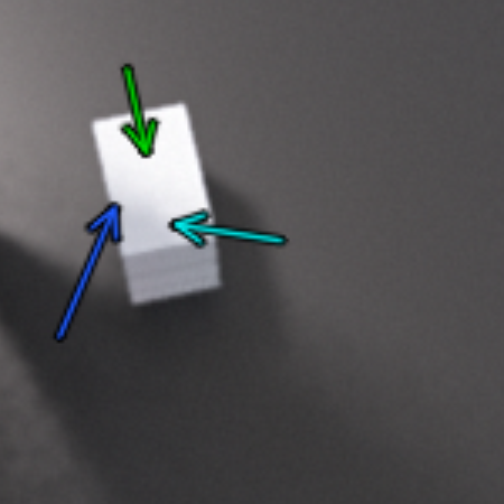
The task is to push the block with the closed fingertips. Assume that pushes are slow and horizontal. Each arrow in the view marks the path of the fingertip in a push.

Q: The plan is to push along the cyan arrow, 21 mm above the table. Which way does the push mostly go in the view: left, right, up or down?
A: left

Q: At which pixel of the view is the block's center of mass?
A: (157, 205)

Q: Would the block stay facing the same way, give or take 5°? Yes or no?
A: No
